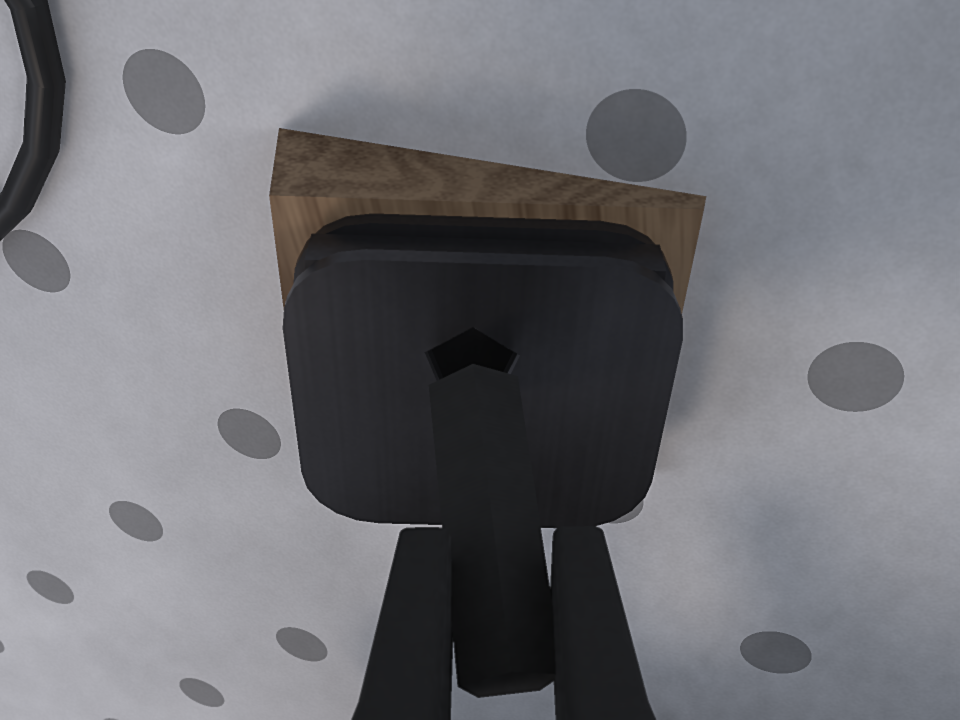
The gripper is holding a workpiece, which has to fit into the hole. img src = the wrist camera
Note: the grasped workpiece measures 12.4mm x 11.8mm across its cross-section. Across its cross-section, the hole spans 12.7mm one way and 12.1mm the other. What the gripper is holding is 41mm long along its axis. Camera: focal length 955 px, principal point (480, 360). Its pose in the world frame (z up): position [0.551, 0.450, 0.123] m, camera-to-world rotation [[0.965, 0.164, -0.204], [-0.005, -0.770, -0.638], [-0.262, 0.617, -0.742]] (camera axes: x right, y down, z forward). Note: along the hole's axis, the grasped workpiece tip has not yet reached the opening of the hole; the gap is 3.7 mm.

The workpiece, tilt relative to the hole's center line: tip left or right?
left

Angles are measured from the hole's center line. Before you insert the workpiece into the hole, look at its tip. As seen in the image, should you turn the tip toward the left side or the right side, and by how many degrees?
The right side, 7 degrees

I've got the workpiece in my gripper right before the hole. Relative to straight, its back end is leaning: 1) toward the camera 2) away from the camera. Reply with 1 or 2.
2

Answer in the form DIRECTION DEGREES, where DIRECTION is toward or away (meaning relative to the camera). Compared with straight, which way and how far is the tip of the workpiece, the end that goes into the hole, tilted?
toward 19

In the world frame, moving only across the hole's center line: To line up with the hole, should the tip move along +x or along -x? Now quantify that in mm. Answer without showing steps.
0 mm

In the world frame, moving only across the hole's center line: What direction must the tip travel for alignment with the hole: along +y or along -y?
+y

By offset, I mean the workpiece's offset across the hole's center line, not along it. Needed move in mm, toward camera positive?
1 mm

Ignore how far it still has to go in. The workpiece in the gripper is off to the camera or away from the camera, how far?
Away from the camera, 1 mm.

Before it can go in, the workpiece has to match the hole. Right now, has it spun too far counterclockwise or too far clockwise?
counterclockwise

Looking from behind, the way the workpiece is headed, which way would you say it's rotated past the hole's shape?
Counterclockwise.

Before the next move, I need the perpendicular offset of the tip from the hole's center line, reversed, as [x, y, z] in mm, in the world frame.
[-0.2, 0.9, 0.1]

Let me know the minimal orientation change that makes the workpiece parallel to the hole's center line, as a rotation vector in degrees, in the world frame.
[-18, -7, 5]
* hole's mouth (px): (471, 365)
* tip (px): (473, 387)
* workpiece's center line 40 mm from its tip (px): (509, 679)
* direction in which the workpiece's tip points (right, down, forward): [-0.11, -0.85, 0.51]
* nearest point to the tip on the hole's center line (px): (471, 382)
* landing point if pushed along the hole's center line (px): (473, 370)
